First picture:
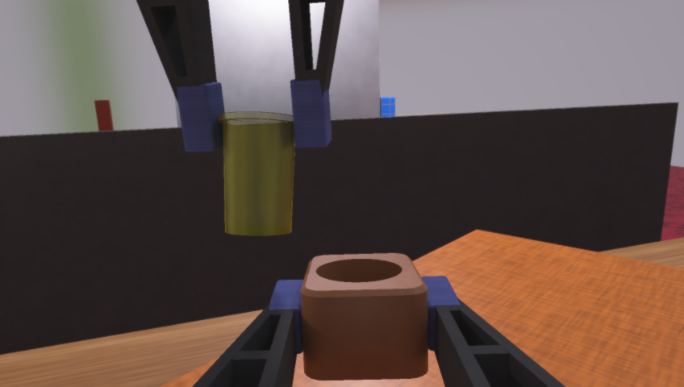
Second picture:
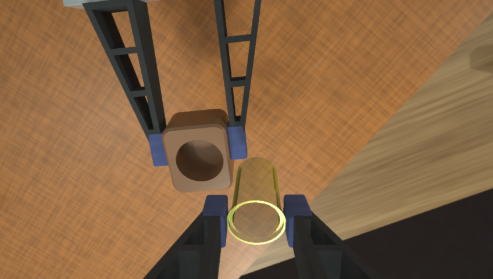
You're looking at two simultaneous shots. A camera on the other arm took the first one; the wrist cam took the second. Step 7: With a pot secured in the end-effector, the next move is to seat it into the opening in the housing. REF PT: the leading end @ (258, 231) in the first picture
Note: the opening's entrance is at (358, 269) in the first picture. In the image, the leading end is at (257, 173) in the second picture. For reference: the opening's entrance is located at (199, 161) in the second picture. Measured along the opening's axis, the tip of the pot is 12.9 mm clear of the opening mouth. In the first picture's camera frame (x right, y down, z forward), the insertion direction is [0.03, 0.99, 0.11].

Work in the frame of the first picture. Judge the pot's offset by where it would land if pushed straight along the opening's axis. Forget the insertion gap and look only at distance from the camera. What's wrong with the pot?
Too far from the camera.
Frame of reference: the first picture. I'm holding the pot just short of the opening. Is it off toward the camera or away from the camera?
It's off away from the camera.
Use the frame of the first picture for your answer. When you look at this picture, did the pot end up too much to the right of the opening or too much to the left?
left
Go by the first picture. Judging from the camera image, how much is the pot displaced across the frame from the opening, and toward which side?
32.7 mm toward the left
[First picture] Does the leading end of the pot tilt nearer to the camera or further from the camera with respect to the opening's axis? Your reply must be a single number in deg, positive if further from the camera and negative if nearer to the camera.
-4
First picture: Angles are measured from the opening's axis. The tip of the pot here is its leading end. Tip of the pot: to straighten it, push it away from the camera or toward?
Away
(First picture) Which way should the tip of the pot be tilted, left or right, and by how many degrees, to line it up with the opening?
Right, 3 degrees
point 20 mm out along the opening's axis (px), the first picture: (357, 209)
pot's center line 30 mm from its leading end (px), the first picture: (259, 142)
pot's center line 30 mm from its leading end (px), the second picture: (256, 211)
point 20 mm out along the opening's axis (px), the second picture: (194, 179)
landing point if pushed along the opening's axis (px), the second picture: (256, 162)
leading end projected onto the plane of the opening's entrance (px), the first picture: (260, 268)
